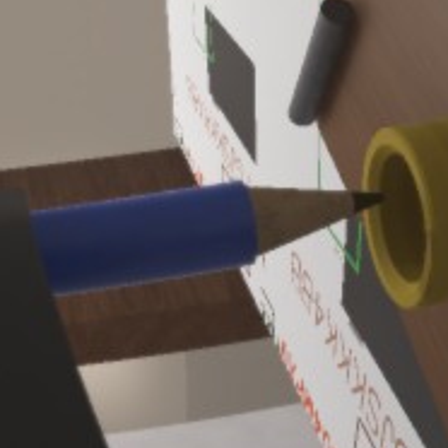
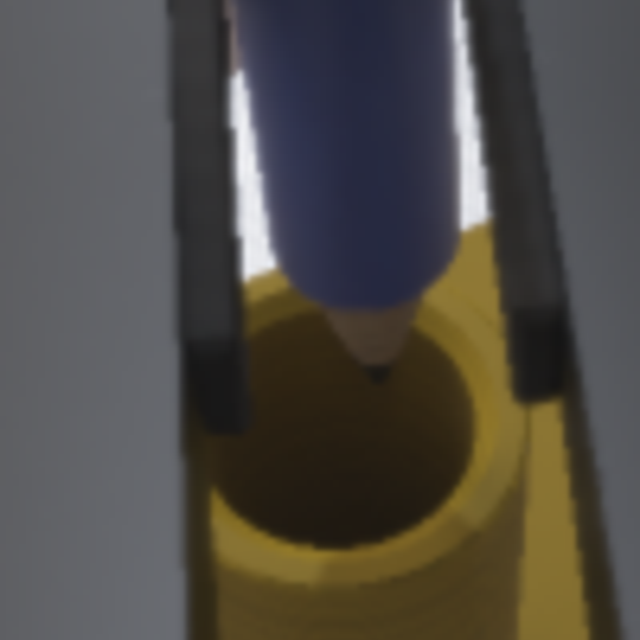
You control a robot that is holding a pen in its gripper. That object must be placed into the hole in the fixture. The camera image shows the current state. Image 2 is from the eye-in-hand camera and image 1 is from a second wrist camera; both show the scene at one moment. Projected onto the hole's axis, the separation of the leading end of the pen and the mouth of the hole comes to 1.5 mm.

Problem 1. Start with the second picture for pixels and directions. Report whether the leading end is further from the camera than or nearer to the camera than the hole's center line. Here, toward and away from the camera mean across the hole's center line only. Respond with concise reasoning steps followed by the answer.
The second picture: leading end at (378, 377), hole at (336, 417)
The first picture: leading end at (383, 196), hole at (394, 219)
Let g be the gap along the axis, d the offset away from the second picture's camera, and s the offset to the right in the second picture
s ≈ 2.8 mm
In the second picture it looks 2.3 mm out along the axis: 0.45 g + 0.89 d - 0.02 s = 2.3
In the first picture it looks 1.0 mm out along the axis: 0.93 g + 0.22 d - 0.3 s = 1.0
Solving: g = 1.5 mm, d = 1.9 mm
Answer: further
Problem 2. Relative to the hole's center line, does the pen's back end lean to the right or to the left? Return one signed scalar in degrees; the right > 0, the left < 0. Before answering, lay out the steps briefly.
Leading end at (378, 377)
30 mm back along its center line: (354, 115)
If it were straight, that would be at (365, 112)
The difference has a component of 11.7 px to the left
At about 19.41 px/mm, that's 11.7 / 19.41 = 0.6 mm
Its back end leans asin(0.6 / 30) = 1° that way, so its leading end points to the right
Answer: -1
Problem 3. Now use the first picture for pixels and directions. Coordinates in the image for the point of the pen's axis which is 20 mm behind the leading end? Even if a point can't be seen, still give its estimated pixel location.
(234, 224)
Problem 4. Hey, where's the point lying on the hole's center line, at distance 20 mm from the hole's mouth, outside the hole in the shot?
(247, 245)
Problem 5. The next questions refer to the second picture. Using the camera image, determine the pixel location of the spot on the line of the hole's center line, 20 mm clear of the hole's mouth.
(322, 257)
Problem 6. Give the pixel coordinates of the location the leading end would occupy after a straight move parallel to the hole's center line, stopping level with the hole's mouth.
(379, 388)
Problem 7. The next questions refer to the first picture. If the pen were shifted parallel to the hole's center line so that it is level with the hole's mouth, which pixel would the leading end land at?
(393, 195)
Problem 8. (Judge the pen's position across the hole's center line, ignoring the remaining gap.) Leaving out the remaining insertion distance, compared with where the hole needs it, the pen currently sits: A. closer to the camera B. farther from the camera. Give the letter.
A
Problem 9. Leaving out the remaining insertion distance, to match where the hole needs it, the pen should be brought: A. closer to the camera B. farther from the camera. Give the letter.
B
